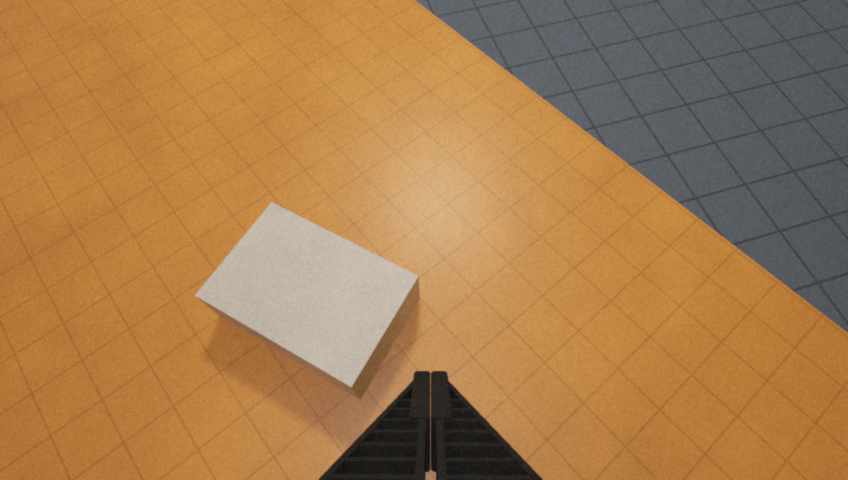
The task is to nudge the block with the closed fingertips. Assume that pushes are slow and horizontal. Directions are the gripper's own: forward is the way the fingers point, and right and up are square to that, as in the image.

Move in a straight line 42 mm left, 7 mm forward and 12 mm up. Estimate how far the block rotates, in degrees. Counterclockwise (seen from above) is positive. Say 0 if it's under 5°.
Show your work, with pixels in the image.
The push goes from [430, 392] to [313, 352].
In the image, it goes mostly left.
The center of mass is at [314, 297].
The push's line passes below the center of mass.
Pushing left, below the center of mass, turns it clockwise.
Answer: -23

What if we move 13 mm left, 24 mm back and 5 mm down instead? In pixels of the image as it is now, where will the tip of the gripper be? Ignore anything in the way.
[388, 436]

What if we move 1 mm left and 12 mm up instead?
[428, 357]

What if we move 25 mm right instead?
[502, 392]

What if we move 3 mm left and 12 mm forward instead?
[423, 381]

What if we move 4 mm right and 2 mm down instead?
[441, 399]

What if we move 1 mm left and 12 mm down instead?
[427, 425]
